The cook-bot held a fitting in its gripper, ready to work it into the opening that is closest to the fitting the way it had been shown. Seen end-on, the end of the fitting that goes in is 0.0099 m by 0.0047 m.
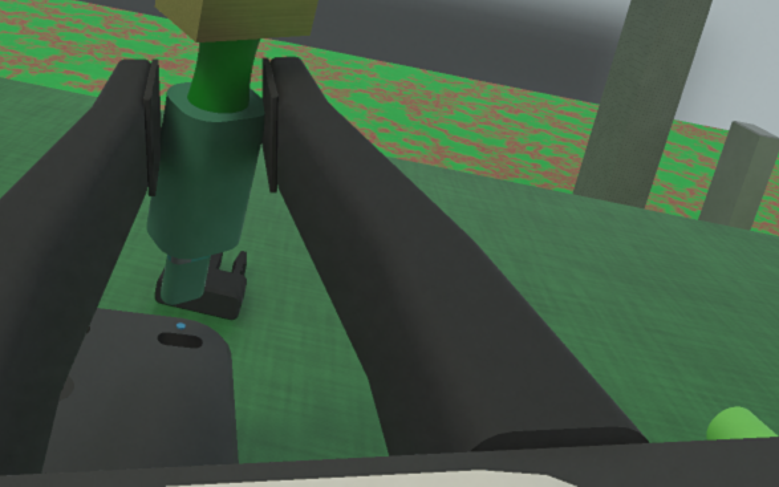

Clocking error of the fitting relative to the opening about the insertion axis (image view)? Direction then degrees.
CCW 30 deg
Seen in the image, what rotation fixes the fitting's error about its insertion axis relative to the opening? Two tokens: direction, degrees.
clockwise 30
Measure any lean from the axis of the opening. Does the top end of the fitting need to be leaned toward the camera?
No
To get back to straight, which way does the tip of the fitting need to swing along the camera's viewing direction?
Toward the camera
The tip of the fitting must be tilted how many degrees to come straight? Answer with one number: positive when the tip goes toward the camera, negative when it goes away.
+11°
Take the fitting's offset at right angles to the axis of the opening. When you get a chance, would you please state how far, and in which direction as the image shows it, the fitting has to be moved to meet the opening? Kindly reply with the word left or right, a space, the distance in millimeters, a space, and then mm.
right 1.4 mm
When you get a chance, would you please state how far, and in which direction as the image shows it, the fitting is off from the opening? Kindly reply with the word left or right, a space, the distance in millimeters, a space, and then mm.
left 1.4 mm
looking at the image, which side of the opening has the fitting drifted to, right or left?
left
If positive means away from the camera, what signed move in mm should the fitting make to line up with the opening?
+1.7 mm
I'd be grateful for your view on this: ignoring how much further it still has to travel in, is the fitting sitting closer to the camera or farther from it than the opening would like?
closer
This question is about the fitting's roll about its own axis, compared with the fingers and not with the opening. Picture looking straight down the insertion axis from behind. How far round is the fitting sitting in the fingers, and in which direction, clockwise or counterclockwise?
29° counterclockwise
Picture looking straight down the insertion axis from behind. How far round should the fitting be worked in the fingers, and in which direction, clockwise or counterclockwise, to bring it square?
29° clockwise
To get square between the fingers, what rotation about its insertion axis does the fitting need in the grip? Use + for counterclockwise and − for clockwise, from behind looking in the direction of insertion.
-29°
